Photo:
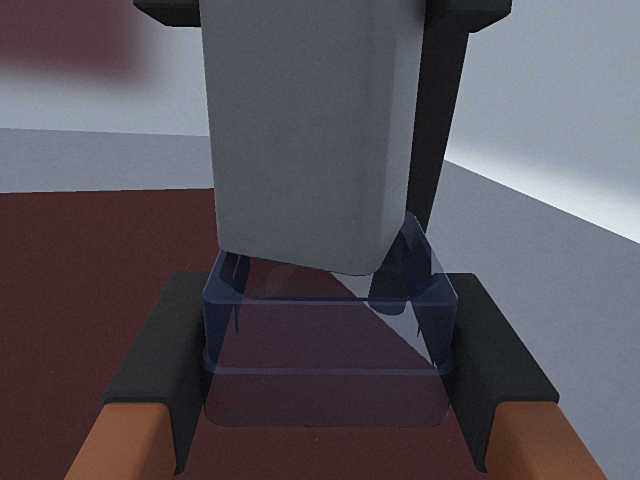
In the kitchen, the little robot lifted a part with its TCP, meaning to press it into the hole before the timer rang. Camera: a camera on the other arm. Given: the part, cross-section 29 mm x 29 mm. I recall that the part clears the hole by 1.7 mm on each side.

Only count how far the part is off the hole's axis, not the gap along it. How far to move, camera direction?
2 mm toward the camera.
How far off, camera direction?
2 mm too far from the camera.
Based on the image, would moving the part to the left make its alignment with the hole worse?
Yes
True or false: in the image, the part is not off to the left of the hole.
False
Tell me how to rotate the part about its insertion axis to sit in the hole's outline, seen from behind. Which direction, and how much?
Counterclockwise, 21 degrees
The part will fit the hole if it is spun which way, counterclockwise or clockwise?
counterclockwise
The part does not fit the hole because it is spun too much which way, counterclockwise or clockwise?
clockwise
